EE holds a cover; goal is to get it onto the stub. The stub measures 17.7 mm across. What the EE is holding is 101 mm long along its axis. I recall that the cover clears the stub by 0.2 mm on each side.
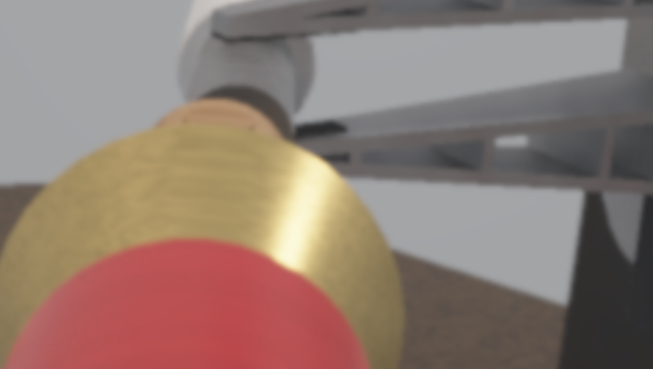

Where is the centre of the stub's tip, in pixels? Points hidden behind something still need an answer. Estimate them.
(236, 140)
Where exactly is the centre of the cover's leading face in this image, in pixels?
(213, 174)
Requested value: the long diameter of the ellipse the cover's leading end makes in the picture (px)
157 px
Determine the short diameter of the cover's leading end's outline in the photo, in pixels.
150 px
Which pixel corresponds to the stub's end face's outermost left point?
(179, 132)
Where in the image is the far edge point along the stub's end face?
(228, 195)
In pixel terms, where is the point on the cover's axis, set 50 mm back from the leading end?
(198, 322)
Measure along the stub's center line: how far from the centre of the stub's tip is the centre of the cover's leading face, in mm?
16.4 mm
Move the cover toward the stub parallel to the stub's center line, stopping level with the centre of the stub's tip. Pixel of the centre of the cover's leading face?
(219, 138)
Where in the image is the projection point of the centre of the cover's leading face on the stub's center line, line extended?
(231, 176)
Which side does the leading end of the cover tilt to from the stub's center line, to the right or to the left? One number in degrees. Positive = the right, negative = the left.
-1
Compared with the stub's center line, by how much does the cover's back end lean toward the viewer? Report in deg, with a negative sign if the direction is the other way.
1
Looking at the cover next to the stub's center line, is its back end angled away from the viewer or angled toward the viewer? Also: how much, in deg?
Toward, 1°
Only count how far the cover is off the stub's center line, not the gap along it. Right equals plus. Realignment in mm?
2.6 mm
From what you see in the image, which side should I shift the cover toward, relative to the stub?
The right
